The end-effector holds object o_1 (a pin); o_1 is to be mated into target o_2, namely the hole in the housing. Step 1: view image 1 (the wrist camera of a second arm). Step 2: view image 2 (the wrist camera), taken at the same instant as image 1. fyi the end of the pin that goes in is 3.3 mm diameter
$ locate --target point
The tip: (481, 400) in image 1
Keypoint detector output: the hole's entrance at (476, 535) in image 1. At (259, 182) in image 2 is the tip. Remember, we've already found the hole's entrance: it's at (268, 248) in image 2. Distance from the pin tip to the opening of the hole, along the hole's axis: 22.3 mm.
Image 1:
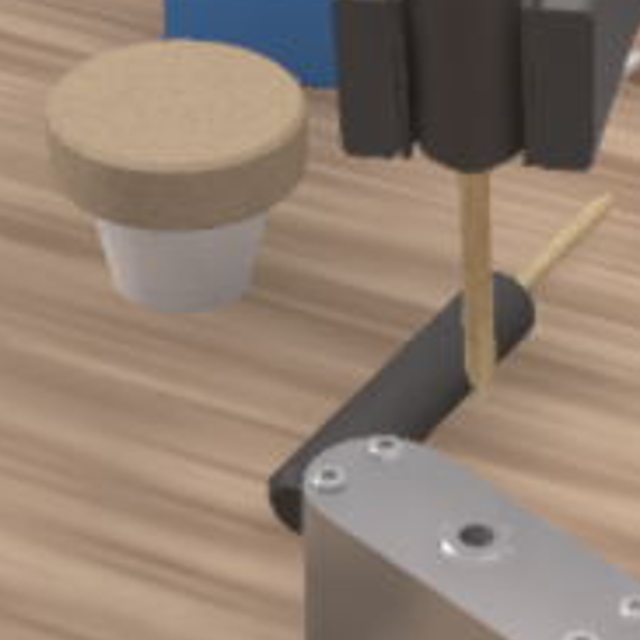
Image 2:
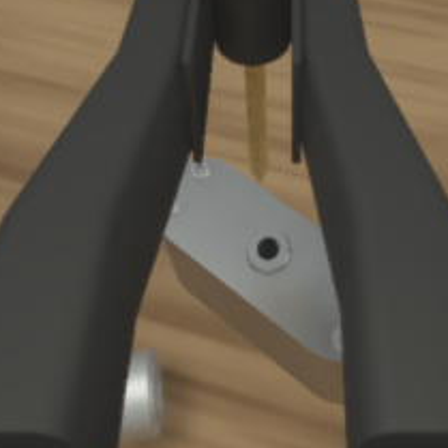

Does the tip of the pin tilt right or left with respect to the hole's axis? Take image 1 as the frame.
right
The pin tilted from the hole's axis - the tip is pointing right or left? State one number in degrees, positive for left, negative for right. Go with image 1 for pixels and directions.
-3
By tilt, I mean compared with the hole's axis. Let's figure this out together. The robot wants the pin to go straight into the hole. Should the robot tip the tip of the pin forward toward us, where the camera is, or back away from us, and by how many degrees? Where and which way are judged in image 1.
Forward toward us, 7 degrees.
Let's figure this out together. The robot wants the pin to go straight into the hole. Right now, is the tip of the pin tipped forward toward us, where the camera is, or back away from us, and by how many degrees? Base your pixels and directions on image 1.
Back away from us, 7 degrees.
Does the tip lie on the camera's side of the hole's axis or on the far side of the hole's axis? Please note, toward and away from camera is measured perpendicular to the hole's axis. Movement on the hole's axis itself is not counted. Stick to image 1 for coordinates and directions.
camera's side
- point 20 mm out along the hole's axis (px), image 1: (482, 403)
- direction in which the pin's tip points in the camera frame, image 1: [0.05, 0.71, 0.70]
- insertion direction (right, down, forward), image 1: [-0.01, 0.79, 0.62]
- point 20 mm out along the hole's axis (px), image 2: (261, 202)
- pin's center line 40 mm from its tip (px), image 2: (253, 28)
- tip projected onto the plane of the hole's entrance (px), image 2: (267, 235)
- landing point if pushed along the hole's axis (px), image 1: (474, 549)
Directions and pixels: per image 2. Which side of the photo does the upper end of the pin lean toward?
The right.
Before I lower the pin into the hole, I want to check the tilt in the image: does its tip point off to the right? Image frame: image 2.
No
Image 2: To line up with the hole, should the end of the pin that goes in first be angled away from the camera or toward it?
away
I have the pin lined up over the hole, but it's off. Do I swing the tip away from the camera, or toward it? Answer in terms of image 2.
Away from the camera.
